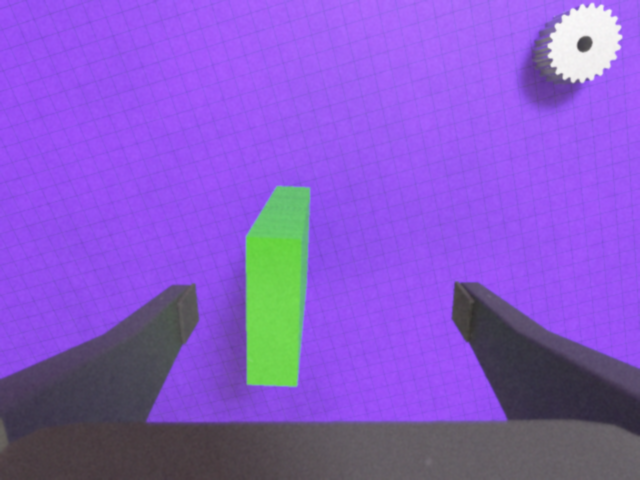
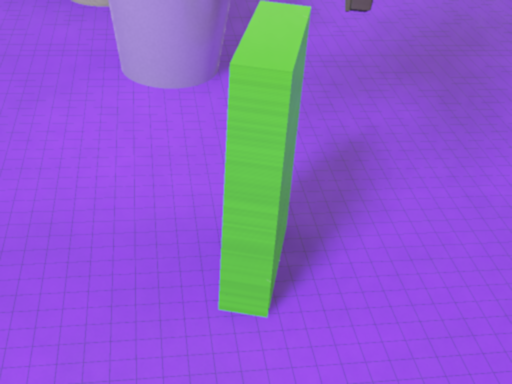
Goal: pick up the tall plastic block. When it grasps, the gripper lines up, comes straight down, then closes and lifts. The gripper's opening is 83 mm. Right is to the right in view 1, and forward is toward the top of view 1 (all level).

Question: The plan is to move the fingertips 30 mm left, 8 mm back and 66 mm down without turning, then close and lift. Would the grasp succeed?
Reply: Yes

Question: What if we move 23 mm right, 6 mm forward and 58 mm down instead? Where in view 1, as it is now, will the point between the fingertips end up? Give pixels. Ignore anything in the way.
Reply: [375, 234]

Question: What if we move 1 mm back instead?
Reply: [324, 304]

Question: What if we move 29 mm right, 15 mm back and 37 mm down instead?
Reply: [393, 295]

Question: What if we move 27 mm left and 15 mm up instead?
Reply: [232, 323]
